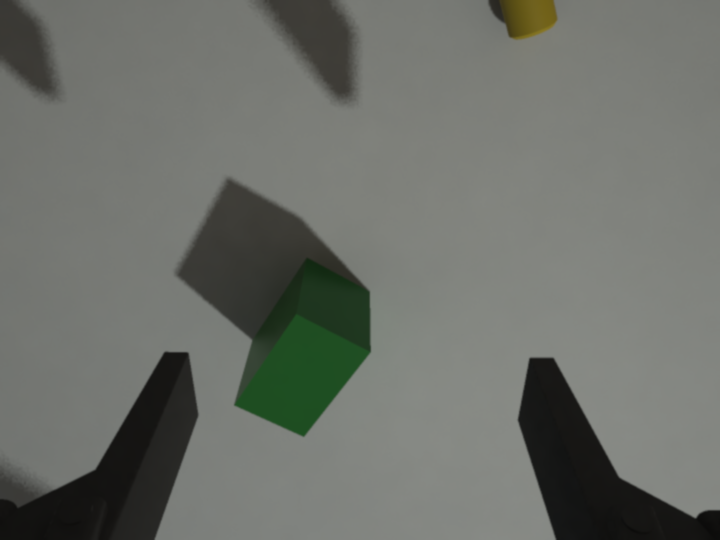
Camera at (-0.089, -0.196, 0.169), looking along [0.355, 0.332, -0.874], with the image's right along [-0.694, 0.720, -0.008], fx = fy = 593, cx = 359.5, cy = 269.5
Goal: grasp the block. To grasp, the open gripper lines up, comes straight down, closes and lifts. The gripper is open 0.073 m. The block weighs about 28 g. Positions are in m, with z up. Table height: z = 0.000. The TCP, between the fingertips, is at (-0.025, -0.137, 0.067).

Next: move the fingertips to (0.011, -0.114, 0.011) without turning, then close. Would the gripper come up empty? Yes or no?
No

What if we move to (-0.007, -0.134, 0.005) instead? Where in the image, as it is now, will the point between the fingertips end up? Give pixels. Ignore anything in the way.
(326, 298)

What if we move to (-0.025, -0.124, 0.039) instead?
(392, 342)
